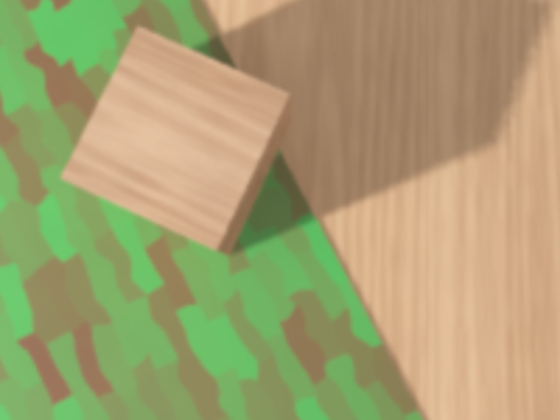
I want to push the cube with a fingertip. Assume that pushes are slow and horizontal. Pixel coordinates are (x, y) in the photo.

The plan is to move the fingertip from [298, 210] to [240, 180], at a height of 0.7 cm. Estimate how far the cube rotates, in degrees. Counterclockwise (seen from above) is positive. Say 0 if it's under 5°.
0
